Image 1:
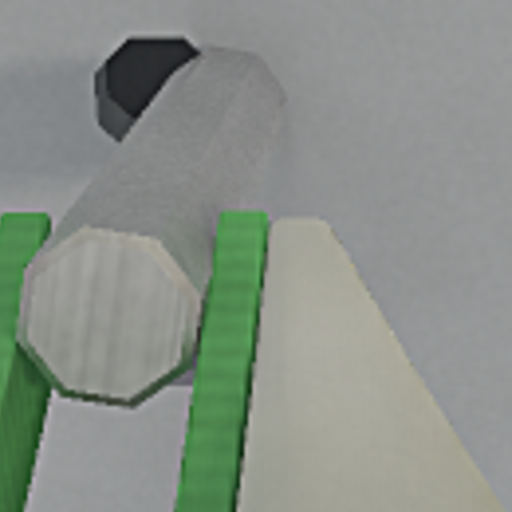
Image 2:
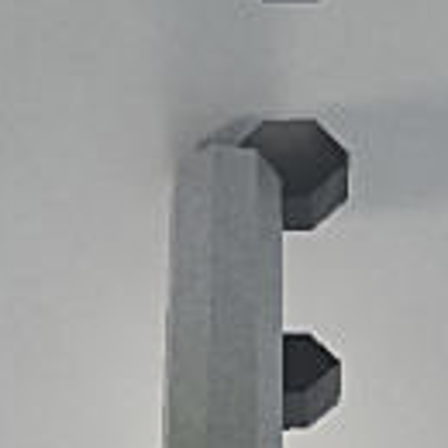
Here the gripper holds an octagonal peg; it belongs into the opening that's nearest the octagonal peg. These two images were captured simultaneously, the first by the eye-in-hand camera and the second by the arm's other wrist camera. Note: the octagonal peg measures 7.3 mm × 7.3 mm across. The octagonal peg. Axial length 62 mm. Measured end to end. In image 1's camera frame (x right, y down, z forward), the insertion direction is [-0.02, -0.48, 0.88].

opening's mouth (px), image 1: [160, 99]
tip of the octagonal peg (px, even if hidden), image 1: [227, 104]
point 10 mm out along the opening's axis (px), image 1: [143, 156]
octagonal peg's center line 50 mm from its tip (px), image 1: [140, 261]
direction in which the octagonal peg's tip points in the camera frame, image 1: [-0.03, -0.28, 0.96]
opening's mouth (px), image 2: [288, 176]
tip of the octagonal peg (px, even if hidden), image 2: [225, 184]
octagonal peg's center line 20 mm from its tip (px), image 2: [222, 387]
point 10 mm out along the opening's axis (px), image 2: [291, 246]
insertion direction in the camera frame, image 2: [0.01, -0.67, 0.74]
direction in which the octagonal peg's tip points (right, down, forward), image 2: [0.01, -0.81, 0.58]
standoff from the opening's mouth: 1.1 mm
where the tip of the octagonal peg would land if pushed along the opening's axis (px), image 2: [225, 176]
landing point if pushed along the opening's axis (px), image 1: [228, 98]

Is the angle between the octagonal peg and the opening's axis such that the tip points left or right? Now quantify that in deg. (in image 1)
right, 3°

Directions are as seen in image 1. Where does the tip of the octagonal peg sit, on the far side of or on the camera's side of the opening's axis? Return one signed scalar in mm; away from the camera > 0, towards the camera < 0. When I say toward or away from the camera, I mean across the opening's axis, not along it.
-1.3

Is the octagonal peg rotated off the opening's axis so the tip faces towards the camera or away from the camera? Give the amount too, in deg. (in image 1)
away, 12°

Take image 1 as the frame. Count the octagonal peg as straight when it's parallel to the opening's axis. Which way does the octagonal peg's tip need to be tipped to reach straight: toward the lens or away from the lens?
Toward the lens, by 12°.
